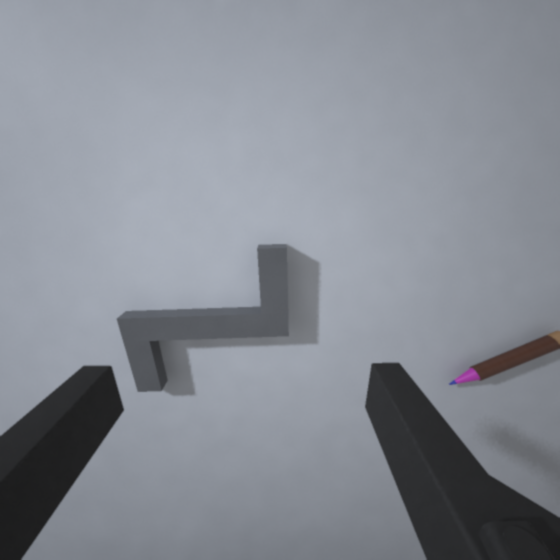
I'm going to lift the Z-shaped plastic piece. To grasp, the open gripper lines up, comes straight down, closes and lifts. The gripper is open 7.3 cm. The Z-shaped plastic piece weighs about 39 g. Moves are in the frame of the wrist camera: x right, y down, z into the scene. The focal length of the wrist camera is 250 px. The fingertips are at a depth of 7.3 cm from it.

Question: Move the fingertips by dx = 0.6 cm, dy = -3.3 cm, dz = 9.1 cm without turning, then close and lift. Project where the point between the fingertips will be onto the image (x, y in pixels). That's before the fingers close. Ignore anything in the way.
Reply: (273, 277)

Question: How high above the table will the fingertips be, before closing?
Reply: 0.8 cm

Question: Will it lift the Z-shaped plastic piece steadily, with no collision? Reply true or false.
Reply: true

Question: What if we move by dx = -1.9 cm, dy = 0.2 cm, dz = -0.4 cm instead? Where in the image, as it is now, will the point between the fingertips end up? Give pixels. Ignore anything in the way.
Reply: (173, 400)

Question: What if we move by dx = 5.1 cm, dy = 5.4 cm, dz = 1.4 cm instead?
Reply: (394, 525)

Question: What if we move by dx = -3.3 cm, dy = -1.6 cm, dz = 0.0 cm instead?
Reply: (130, 333)

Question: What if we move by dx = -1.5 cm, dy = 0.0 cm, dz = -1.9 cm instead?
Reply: (162, 425)
